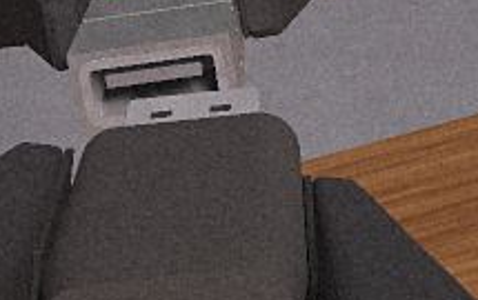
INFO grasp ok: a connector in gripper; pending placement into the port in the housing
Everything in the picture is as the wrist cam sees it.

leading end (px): [196, 115]
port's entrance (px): [154, 86]
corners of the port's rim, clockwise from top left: [88, 71], [212, 53], [220, 100], [97, 118]
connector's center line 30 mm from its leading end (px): [179, 240]
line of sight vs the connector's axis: 18°
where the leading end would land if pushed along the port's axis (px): [201, 81]
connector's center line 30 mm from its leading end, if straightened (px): [179, 240]

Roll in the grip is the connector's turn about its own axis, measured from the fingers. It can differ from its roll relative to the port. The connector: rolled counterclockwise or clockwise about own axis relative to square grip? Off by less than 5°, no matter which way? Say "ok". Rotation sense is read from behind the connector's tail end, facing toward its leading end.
counterclockwise

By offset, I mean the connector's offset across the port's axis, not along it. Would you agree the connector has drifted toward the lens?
Yes

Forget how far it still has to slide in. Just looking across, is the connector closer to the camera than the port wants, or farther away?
closer

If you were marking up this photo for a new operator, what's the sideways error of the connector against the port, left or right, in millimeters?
Right, 4.5 mm

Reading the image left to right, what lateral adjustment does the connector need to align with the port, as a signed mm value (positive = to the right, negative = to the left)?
-4.5 mm
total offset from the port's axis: 4.6 mm
